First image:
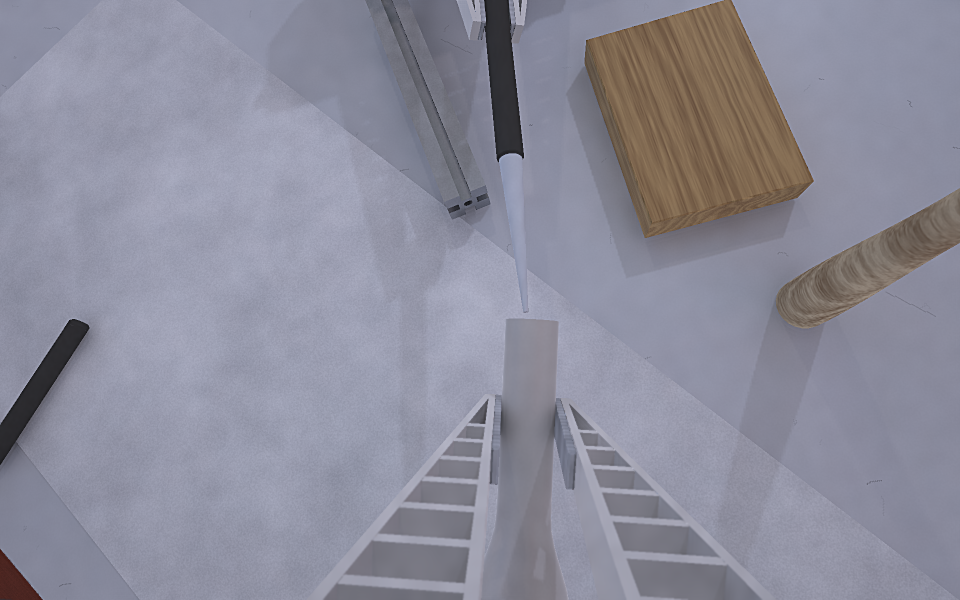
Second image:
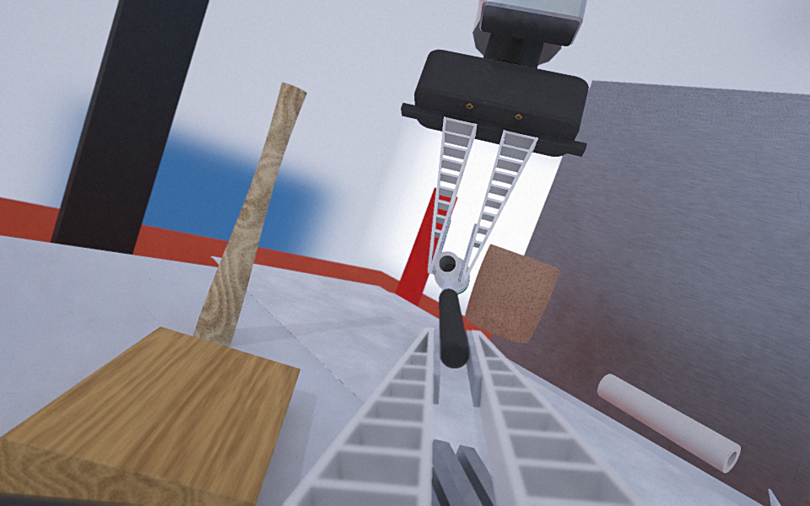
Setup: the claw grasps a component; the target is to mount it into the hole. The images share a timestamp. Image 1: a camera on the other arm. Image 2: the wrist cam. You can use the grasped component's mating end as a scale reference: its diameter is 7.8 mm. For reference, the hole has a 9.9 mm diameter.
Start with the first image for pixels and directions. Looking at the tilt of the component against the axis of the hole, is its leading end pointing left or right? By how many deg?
Right, 8°
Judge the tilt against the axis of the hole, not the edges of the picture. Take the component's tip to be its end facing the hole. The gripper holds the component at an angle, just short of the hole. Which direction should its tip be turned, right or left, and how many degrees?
Left, 8 degrees
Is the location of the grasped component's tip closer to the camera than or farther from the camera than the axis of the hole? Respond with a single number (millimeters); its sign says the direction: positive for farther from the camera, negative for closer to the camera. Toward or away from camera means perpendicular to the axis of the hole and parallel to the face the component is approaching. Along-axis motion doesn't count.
7.3
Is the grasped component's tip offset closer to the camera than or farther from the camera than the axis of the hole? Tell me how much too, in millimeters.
Farther, 7.3 mm
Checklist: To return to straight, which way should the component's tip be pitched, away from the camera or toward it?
The tip should be pitched 13° away from the camera.
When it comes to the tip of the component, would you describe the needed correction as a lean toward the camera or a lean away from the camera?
Away
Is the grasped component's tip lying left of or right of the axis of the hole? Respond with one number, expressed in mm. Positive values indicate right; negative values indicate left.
-1.9
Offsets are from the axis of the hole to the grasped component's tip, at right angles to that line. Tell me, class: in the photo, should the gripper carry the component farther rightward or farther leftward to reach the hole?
It should carry it farther rightward.
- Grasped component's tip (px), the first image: [525, 312]
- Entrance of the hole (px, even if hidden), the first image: [532, 320]
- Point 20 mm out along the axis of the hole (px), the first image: [535, 251]
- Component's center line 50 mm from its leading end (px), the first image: [511, 167]
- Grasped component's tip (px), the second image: [446, 276]
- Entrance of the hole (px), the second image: [447, 263]
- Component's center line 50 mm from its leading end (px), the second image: [448, 296]
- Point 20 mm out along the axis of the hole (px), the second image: [445, 260]
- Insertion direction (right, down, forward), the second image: [0.13, 0.12, 0.98]
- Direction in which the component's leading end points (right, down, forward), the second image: [0.07, -0.14, 0.99]
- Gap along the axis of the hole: 2.9 mm
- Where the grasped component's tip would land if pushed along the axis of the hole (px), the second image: [446, 276]
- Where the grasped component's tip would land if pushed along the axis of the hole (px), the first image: [525, 321]
